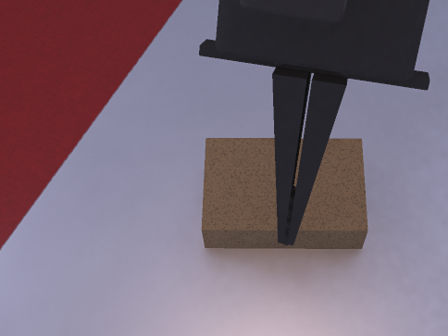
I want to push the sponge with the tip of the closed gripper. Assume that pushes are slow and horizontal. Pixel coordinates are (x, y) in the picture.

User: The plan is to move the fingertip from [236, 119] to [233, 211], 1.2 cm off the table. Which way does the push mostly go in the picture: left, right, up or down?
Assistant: down

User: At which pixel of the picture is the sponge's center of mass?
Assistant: [283, 193]

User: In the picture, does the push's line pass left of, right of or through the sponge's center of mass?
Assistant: Left of it

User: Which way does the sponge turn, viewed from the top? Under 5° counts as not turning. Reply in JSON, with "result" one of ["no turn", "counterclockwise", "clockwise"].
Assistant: {"result": "counterclockwise"}
